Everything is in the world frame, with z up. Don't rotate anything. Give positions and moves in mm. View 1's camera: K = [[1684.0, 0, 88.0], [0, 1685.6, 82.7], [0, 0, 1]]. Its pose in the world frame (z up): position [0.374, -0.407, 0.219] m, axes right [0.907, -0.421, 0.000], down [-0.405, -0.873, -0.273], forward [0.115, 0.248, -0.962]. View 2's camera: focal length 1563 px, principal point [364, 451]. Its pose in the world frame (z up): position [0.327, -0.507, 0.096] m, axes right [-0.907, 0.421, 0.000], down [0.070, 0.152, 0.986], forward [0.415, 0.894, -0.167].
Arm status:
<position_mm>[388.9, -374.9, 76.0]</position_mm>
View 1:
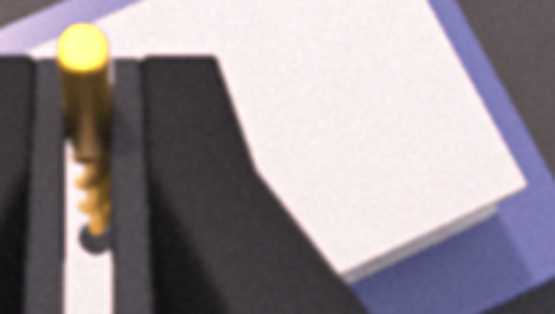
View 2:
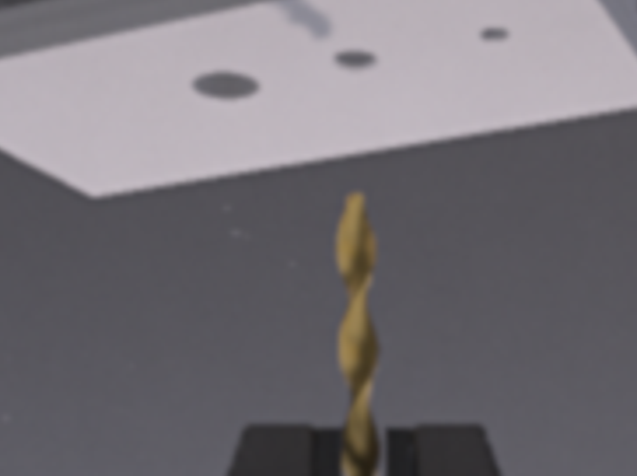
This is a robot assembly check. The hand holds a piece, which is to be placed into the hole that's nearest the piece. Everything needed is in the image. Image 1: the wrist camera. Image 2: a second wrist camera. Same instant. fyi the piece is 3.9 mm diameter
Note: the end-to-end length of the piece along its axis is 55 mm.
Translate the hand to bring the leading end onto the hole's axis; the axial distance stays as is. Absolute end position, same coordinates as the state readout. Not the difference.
[389.2, -374.5, 76.0]
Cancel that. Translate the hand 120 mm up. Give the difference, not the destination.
[0.0, 0.0, 120.0]
